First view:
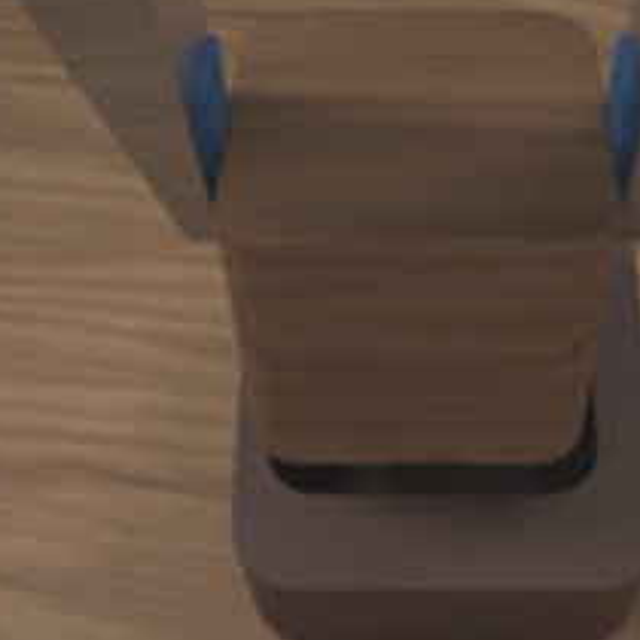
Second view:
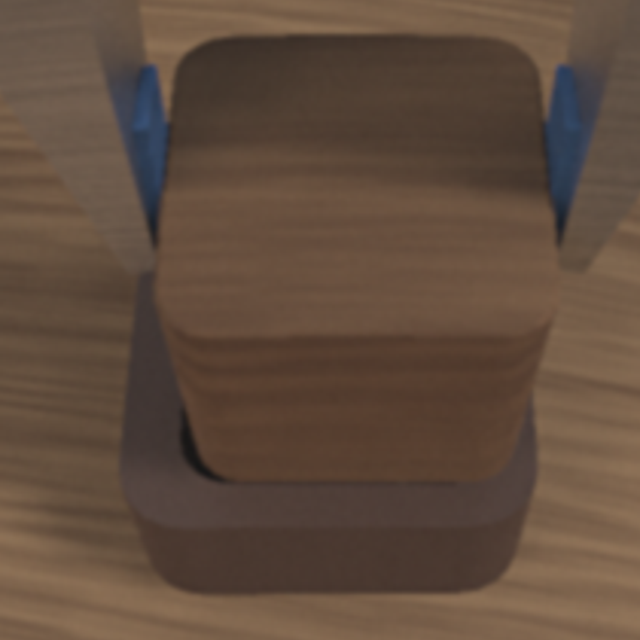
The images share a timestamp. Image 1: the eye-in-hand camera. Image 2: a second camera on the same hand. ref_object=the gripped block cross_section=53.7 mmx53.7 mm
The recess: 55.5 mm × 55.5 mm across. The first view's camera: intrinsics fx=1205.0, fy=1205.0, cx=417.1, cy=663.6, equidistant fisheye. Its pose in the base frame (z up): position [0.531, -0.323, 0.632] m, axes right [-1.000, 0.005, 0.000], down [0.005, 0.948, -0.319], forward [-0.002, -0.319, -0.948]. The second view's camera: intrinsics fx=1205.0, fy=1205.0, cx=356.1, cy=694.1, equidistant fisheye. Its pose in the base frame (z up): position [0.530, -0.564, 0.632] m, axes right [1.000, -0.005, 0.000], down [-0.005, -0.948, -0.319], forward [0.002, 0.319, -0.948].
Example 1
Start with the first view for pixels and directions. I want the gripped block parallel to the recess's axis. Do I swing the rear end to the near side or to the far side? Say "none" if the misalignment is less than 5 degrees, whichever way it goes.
near side
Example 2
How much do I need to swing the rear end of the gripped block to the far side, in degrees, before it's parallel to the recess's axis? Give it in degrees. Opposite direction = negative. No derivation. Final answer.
-6.3
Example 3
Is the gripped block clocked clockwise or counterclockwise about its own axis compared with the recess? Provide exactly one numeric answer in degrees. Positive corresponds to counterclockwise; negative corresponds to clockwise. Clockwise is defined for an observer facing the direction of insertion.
-0.3
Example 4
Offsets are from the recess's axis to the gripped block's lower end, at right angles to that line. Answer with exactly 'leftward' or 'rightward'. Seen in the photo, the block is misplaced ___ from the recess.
leftward
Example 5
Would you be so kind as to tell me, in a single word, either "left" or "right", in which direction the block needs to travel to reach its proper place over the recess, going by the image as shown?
right
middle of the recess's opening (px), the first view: (431, 352)
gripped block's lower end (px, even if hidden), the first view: (417, 337)
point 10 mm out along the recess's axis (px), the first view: (432, 320)
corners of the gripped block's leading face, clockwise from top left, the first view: (277, 233), (558, 233), (580, 462), (255, 462)
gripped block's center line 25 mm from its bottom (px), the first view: (417, 235)
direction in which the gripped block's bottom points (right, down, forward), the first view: [0.00, 0.42, 0.91]
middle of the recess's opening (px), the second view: (342, 346)
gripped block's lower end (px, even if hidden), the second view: (356, 342)
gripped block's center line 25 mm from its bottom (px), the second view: (356, 265)
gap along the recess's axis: 3 mm
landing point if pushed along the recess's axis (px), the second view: (356, 351)
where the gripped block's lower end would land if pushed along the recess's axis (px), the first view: (417, 346)
